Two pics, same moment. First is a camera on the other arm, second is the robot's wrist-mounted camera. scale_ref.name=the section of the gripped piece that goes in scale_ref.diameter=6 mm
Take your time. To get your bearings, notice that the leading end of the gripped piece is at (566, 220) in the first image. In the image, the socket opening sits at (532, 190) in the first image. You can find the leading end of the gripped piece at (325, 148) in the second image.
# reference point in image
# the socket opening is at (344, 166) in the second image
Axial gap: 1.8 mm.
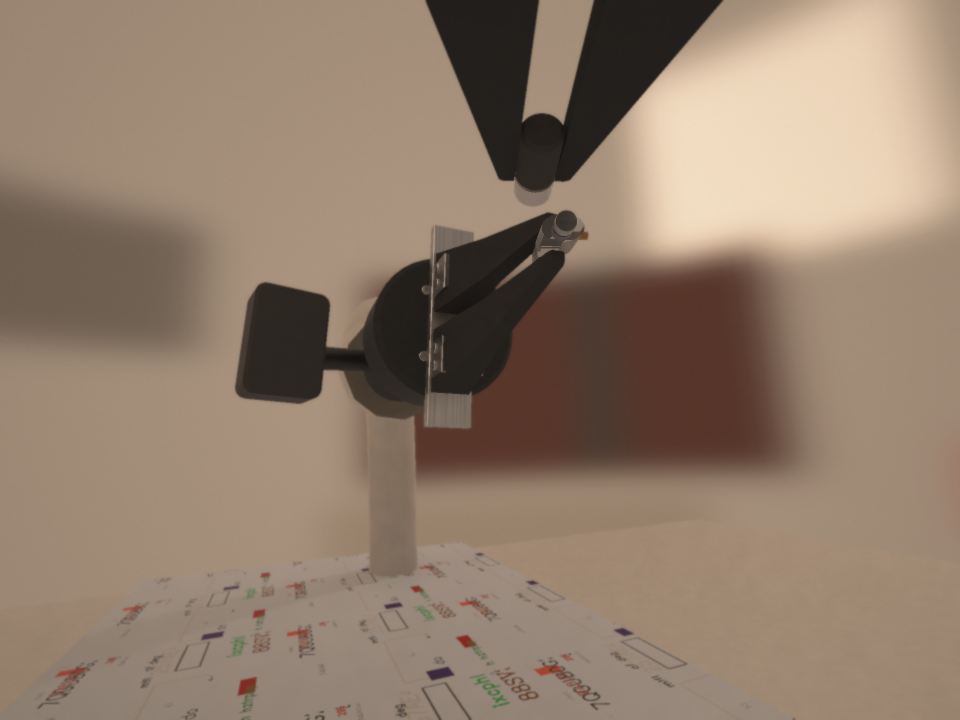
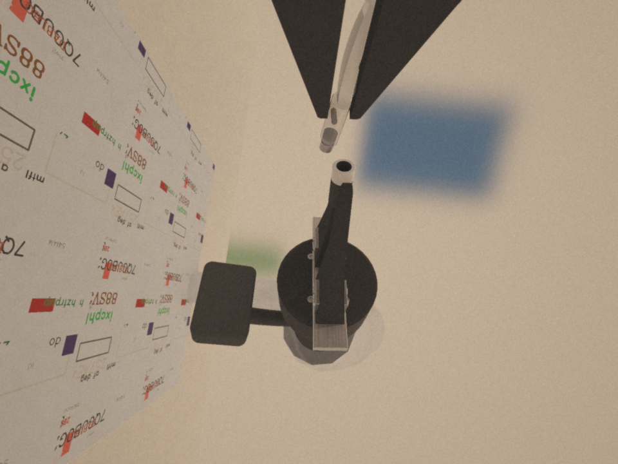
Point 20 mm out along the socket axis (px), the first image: (526, 226)
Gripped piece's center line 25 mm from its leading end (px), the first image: (553, 245)
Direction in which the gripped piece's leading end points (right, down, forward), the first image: [-0.02, -0.03, -1.00]
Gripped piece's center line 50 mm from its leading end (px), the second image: (365, 27)
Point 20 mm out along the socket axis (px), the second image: (350, 127)
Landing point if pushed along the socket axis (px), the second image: (325, 151)
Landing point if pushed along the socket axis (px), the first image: (567, 217)

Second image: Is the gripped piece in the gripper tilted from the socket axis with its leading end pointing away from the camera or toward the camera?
Toward

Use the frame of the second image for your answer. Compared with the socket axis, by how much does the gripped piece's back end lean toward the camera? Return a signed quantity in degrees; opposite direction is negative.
-2

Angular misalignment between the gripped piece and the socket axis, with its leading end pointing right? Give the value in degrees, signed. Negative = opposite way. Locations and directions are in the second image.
-11

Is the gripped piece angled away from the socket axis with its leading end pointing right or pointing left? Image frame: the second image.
Left

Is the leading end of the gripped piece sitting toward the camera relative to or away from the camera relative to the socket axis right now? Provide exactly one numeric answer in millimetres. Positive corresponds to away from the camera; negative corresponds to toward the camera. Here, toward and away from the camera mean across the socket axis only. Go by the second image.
8

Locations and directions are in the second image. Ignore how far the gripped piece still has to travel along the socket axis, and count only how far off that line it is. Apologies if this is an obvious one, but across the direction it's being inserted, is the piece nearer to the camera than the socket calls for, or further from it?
further

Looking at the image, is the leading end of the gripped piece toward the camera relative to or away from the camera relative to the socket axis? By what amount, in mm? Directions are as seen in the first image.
Toward, 6 mm

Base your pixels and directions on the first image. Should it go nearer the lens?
No
